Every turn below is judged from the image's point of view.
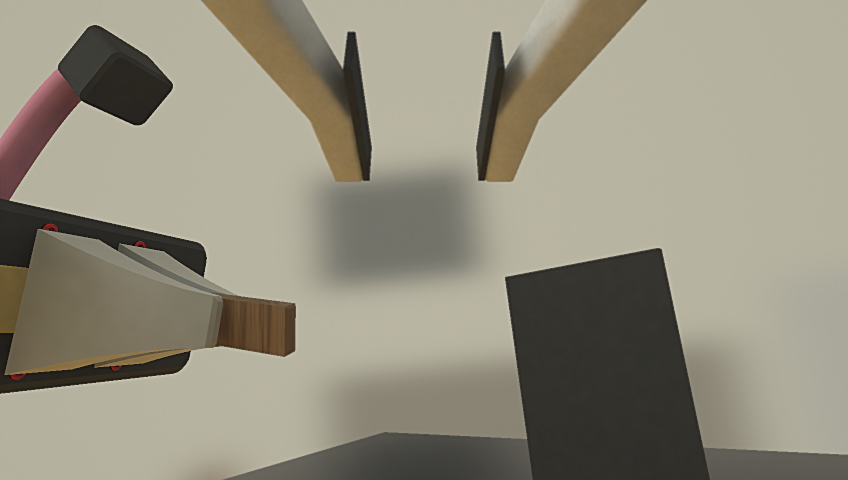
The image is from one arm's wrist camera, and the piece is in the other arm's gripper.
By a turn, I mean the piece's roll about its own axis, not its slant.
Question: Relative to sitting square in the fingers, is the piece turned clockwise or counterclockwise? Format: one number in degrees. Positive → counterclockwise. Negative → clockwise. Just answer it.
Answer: 15

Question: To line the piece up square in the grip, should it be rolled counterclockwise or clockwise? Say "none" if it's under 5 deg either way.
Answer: Clockwise
